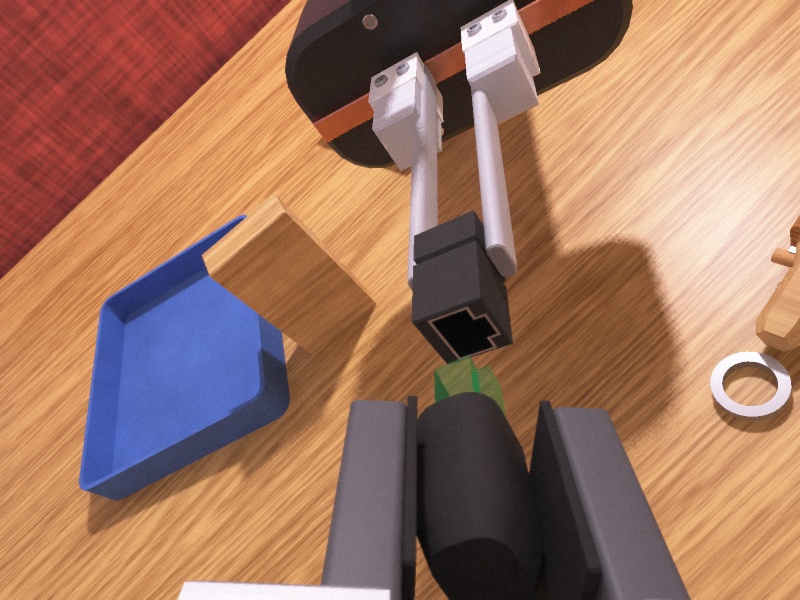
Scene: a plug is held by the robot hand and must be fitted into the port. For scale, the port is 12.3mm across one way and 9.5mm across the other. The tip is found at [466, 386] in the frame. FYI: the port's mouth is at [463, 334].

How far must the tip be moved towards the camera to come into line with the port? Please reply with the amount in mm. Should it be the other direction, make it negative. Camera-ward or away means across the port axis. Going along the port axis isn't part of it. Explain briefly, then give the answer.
Tip at [466, 386], port at [463, 334]
Gap along the axis ≈ 13.5 mm
Pushed straight in, it lands at [463, 329]
Its miss has a component of 5.4 px nearer to the camera
Scale that way ≈ 3.42 px/mm
Offset = 5.4 / 3.42 = 1.6 mm
Answer: -1.6
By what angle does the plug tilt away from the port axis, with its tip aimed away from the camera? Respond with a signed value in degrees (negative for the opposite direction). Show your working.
If it were straight, the plug would be seen about 54° from end-on
It's seen about 33° from end-on
Its rear end leans 54 - 33 = 21° nearer to the camera, so its tip points further from the camera
Answer: +21
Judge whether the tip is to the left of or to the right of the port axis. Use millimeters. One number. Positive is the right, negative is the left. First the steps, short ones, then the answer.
Tip at [466, 386], port at [463, 334]
Gap along the axis ≈ 13.5 mm
Pushed straight in, it lands at [463, 329]
Its miss has a component of 0.5 px to the right
Scale that way ≈ 5.25 px/mm
Offset = 0.5 / 5.25 = 0.1 mm
Answer: +0.1
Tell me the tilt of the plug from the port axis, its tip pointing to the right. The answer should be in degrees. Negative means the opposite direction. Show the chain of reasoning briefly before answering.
Tip at [466, 386]
30 mm back along its center line: [477, 512]
If it were straight, that would be at [474, 559]
The difference has a component of 4.8 px to the right
At about 7.34 px/mm, that's 4.8 / 7.34 = 0.7 mm
Its rear end leans asin(0.7 / 30) = 1° that way, so its tip points to the left
Answer: -1
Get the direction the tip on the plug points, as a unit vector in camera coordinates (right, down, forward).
[0.05, -0.44, 0.90]
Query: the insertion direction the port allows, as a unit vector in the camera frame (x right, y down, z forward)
[0.04, -0.73, 0.68]
